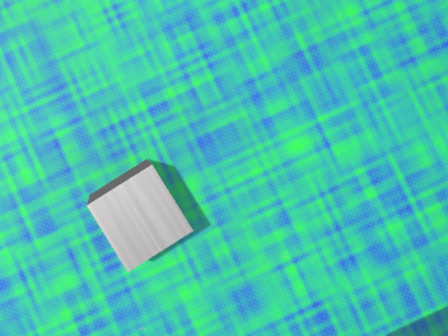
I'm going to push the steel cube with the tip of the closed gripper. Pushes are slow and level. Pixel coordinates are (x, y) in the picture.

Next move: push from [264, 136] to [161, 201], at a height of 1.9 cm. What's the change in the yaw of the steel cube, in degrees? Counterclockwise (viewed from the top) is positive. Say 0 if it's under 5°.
0
